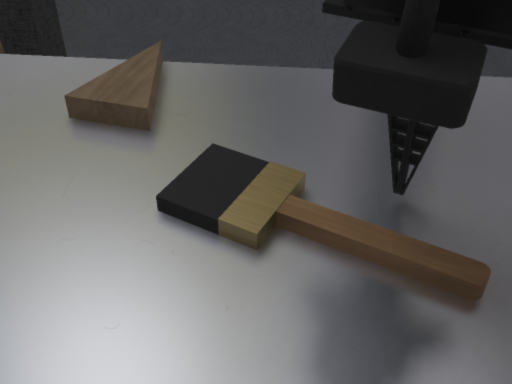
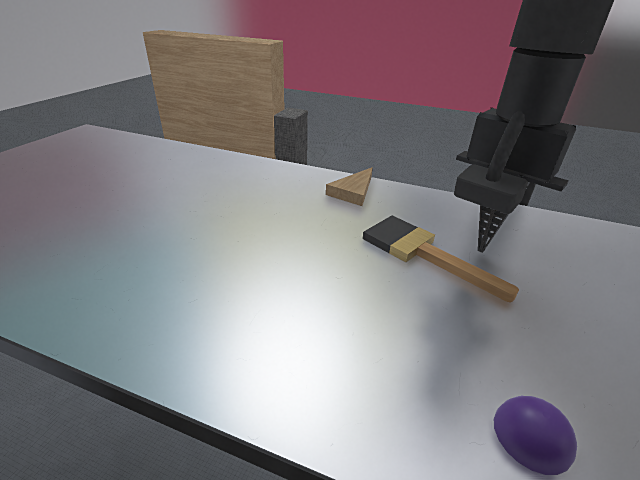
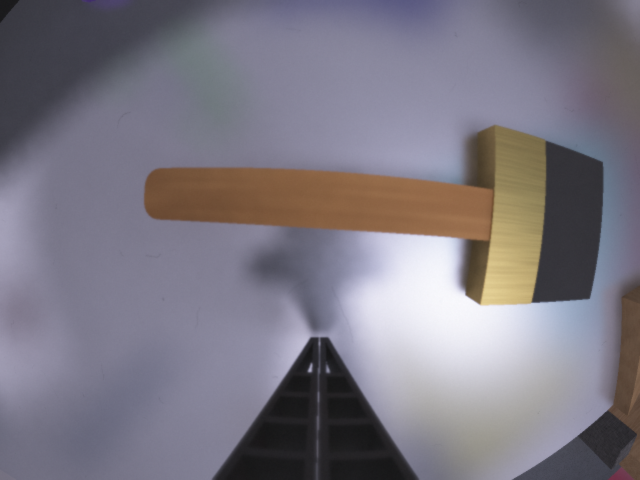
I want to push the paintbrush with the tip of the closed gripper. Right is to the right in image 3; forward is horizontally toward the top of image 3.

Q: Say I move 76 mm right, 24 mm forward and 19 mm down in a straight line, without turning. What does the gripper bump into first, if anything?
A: The table
